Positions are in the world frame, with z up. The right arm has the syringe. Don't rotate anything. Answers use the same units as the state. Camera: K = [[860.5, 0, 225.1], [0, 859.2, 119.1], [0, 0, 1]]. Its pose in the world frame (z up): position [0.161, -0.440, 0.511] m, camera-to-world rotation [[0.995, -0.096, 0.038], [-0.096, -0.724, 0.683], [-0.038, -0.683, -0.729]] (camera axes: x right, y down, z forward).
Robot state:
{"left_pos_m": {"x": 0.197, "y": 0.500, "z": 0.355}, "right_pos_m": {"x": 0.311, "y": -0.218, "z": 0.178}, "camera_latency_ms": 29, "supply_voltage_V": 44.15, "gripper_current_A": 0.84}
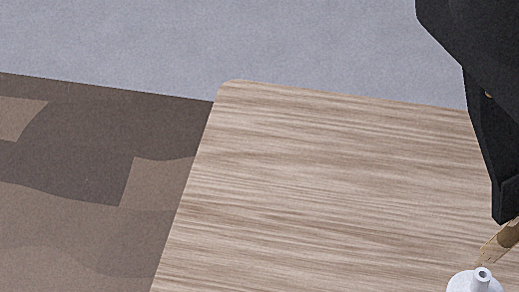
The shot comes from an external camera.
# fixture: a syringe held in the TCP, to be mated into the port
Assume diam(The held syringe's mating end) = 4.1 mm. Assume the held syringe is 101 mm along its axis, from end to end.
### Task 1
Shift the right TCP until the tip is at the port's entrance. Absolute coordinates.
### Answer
{"x": 0.315, "y": -0.219, "z": 0.168}
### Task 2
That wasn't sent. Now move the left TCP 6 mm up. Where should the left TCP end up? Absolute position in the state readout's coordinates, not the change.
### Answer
{"x": 0.197, "y": 0.500, "z": 0.361}
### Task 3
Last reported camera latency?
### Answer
29 ms
